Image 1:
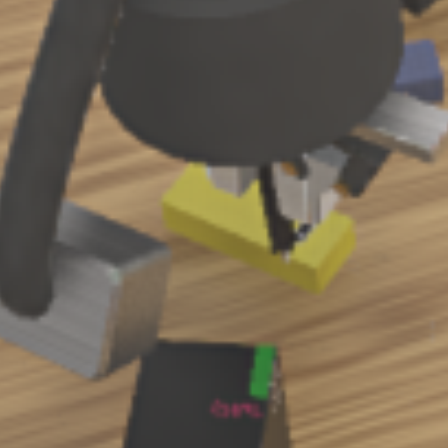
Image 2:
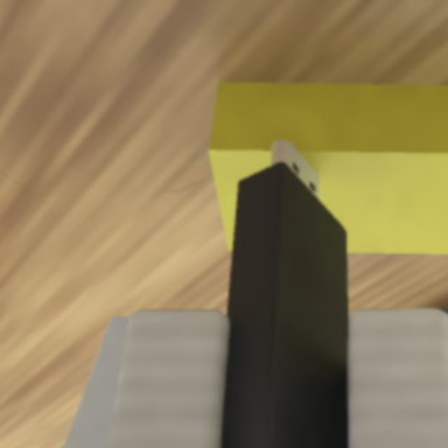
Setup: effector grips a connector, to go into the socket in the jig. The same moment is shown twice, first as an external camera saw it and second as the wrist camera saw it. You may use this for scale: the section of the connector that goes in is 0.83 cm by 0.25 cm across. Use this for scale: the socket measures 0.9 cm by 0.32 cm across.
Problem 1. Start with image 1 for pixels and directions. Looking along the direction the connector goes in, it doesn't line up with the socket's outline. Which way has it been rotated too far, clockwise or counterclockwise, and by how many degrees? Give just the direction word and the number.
counterclockwise 31
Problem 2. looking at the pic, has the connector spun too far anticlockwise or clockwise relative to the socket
anticlockwise
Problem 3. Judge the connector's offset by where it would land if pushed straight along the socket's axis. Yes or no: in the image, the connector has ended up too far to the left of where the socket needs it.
Yes
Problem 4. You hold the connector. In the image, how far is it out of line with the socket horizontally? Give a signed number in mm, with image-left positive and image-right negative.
+5 mm
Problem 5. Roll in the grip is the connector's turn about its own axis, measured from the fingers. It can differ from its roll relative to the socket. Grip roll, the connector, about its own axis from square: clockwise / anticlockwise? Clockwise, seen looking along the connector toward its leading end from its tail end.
Anticlockwise
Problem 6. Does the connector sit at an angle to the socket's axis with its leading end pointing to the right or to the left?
Right
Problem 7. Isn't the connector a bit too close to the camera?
Yes
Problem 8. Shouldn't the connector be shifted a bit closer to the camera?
No
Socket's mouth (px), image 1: [304, 230]
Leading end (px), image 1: [286, 250]
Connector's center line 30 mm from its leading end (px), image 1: [273, 178]
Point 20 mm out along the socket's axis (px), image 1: [299, 182]
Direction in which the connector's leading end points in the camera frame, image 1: [0.09, 0.60, 0.80]
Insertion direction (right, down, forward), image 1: [0.05, 0.61, 0.79]
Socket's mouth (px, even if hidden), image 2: [295, 206]
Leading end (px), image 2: [296, 161]
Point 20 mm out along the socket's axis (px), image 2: [287, 338]
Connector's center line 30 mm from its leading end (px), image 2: [289, 379]
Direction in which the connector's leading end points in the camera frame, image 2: [-0.01, -0.84, 0.54]
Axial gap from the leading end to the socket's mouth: 0 mm
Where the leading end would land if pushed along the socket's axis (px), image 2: [296, 160]
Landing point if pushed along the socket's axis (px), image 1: [286, 250]
